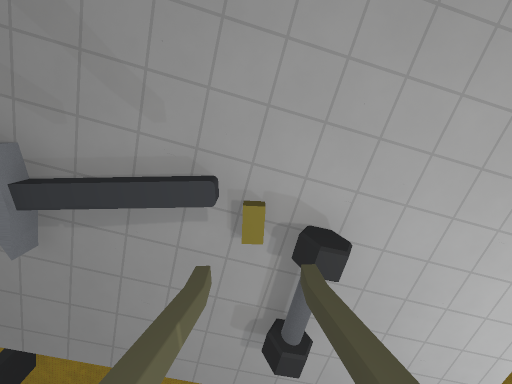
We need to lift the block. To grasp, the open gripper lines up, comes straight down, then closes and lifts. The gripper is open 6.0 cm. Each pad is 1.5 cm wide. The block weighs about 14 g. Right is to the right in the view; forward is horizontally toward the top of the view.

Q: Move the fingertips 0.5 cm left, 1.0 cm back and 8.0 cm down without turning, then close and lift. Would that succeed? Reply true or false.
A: false

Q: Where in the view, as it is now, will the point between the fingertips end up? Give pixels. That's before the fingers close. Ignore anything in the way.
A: [250, 231]

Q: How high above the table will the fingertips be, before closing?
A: 2.2 cm
